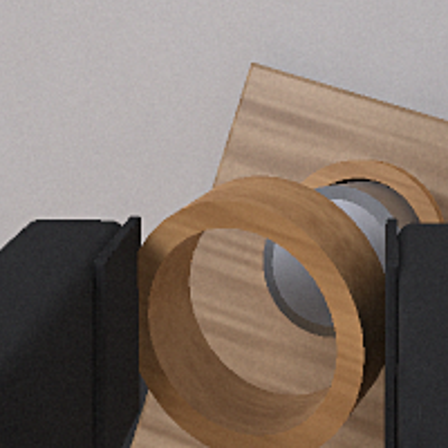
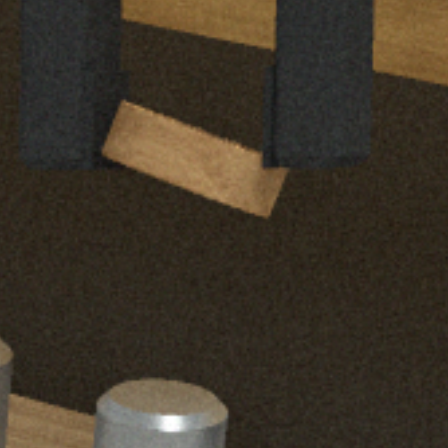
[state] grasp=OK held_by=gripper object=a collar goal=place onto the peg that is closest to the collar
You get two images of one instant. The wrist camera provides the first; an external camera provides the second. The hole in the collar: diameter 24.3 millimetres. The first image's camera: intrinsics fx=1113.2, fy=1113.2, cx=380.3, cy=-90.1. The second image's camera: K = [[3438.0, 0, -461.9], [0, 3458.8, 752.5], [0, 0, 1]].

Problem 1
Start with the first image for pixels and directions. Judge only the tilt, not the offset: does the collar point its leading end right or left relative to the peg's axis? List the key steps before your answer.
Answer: Leading end at (276,298)
10 mm back along its center line: (236,334)
If it were straight, that would be at (255,309)
The difference has a component of 20.0 px left
At about 8.59 px/mm, that's 20.0 / 8.59 = 2.3 mm
Its tail end leans asin(2.3 / 10) = 13° that way, so its leading end points right
Final answer: Right
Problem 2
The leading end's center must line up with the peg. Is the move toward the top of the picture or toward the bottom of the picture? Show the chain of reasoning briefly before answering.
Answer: Leading end at (276,298), peg at (331,261)
Gap along the axis ≈ 37.9 mm
Pushed straight on, it lands at (332,267)
Its miss has a component of 6.3 px toward the bottom of the picture
Scale that way ≈ 6.74 px/mm
Offset = 6.3 / 6.74 = 0.9 mm
Final answer: Up
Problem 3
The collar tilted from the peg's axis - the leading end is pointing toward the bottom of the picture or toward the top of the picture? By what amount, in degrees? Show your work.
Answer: Leading end at (276,298)
10 mm back along its center line: (236,334)
If it were straight, that would be at (255,309)
The difference has a component of 26.4 px toward the bottom of the picture
At about 9.31 px/mm, that's 26.4 / 9.31 = 2.8 mm
Its tail end leans asin(2.8 / 10) = 16° that way, so its leading end points toward the top of the picture
Final answer: Up, 16°
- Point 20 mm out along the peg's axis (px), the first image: (305,275)
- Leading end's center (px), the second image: (184,185)
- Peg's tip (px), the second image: (163,397)
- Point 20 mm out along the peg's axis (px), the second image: (173,287)
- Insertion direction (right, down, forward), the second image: [-0.01, 0.90, 0.43]
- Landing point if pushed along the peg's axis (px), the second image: (164,395)
